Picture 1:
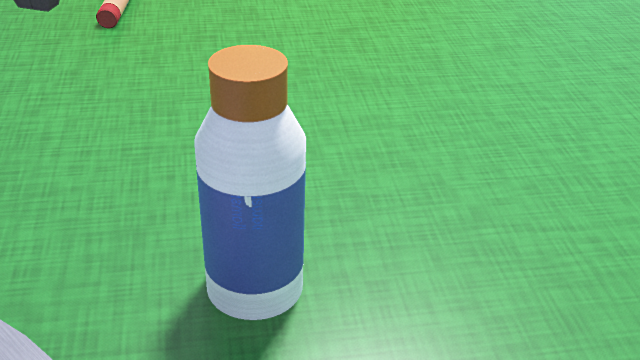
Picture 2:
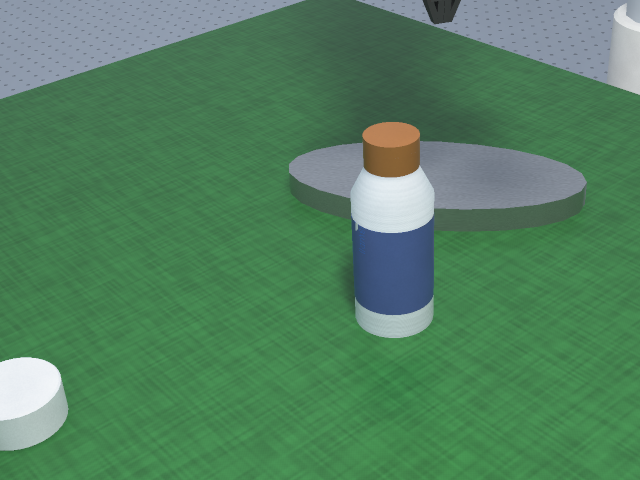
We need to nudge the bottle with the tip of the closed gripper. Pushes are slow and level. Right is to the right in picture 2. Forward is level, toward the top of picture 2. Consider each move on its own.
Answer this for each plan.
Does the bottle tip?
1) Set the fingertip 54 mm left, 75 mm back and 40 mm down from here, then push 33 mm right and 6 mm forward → Yes
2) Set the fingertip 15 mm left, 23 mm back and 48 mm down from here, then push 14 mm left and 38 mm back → Yes
